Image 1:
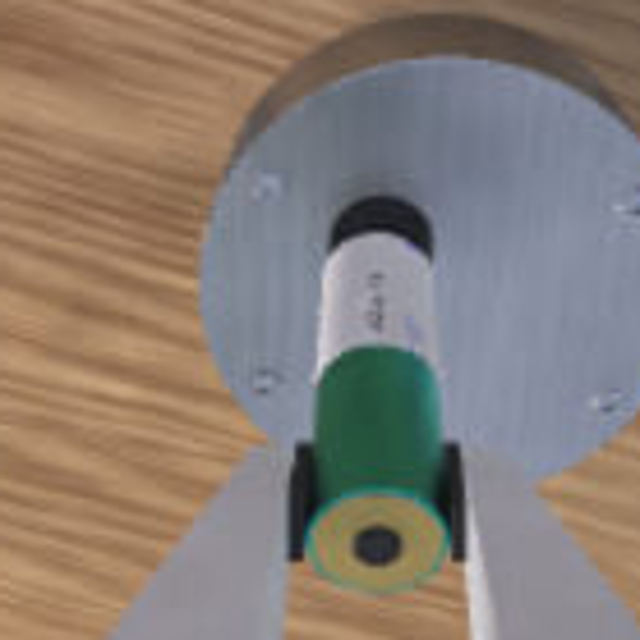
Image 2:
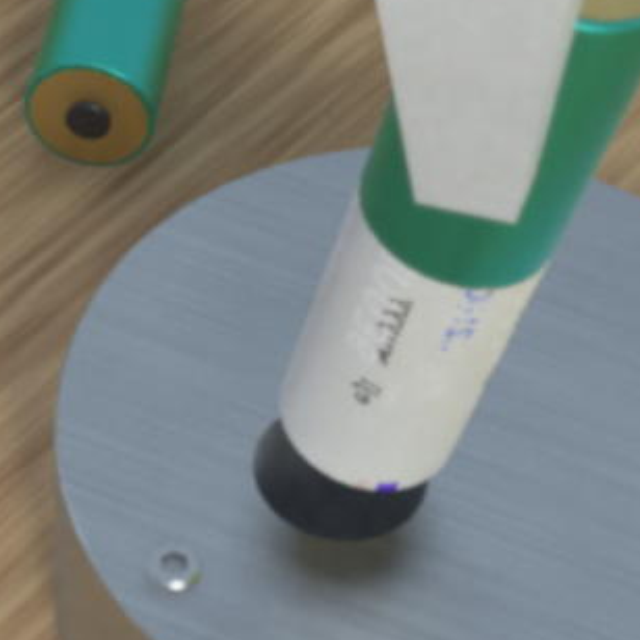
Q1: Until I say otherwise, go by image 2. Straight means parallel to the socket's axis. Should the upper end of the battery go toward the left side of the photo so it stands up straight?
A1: Yes
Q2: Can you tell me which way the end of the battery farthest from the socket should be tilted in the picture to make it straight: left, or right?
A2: Left
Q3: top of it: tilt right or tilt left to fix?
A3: left
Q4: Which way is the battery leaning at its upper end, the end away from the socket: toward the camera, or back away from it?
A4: Toward the camera
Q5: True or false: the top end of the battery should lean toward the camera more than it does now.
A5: False
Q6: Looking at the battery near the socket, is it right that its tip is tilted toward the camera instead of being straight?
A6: No
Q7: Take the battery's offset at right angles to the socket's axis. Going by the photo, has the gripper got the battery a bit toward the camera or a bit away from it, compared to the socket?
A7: A bit toward the camera, 1.1 mm.
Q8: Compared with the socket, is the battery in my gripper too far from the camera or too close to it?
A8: It's too close to the camera.
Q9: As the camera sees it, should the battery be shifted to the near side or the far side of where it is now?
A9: the far side
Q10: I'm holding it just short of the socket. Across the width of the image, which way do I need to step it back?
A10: To the left.
